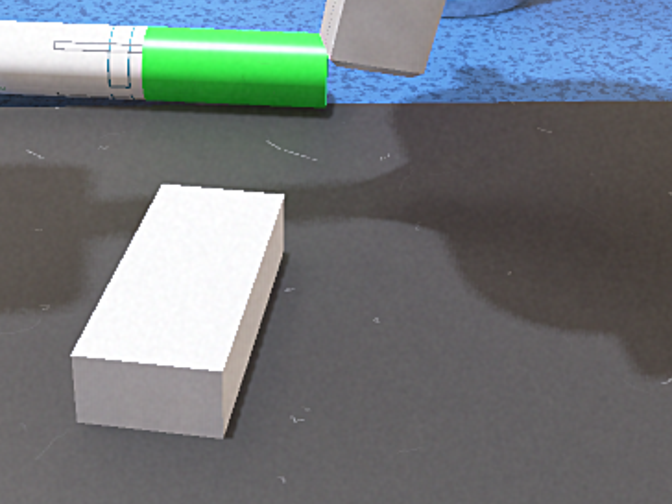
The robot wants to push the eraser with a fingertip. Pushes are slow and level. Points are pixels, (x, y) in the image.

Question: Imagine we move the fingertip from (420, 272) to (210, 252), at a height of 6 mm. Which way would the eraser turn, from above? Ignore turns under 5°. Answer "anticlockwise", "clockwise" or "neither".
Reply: anticlockwise
